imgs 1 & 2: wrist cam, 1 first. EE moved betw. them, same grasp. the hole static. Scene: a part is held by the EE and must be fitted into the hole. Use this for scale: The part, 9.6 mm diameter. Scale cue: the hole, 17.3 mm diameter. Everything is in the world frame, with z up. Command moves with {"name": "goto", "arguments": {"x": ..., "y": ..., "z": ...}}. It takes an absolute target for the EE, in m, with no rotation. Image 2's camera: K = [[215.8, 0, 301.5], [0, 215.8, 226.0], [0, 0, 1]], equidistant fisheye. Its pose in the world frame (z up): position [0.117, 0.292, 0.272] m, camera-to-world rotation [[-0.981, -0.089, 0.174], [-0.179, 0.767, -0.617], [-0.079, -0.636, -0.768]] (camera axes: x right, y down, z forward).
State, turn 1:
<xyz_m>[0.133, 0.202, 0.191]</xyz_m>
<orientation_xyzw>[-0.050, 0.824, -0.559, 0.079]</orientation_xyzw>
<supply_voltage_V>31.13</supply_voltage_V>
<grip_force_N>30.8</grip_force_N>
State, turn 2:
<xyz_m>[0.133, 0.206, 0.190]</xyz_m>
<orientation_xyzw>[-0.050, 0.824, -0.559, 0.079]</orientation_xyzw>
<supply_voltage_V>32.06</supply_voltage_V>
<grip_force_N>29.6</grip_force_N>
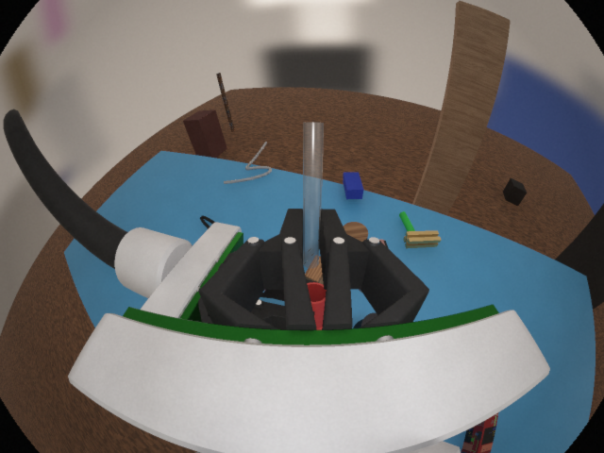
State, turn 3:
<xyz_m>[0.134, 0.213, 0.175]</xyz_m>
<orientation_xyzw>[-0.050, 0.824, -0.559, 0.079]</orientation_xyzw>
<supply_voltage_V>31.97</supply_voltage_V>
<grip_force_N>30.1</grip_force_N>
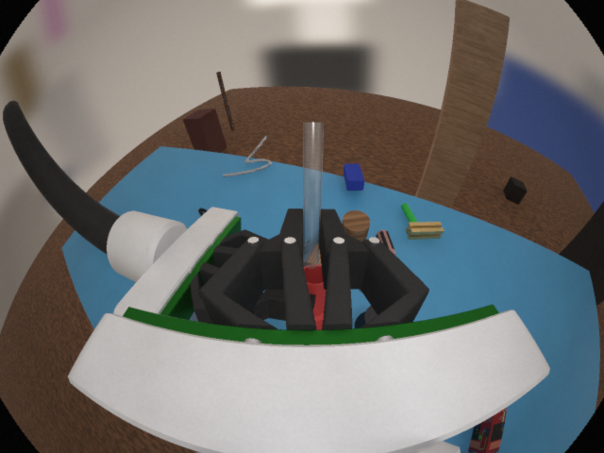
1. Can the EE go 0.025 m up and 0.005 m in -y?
{"name": "goto", "arguments": {"x": 0.134, "y": 0.208, "z": 0.200}}
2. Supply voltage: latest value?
31.97 V
